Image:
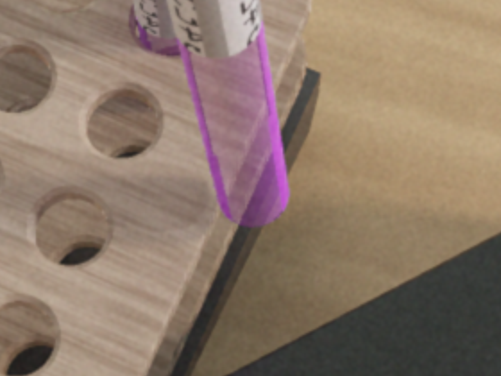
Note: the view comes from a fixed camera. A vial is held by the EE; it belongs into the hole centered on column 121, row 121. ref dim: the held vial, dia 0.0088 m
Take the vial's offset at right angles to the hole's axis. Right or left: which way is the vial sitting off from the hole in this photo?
right
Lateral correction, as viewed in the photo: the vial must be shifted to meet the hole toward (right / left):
Left
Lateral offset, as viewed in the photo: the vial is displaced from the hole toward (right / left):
Right
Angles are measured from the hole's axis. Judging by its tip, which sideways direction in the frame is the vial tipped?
Right
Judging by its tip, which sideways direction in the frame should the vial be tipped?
Left
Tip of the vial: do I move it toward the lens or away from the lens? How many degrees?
Away from the lens, 6°
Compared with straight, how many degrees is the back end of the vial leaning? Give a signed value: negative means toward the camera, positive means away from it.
+6°
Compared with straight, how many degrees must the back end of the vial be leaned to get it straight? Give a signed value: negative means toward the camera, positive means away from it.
-6°
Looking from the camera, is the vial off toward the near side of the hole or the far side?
Near side
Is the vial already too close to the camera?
Yes
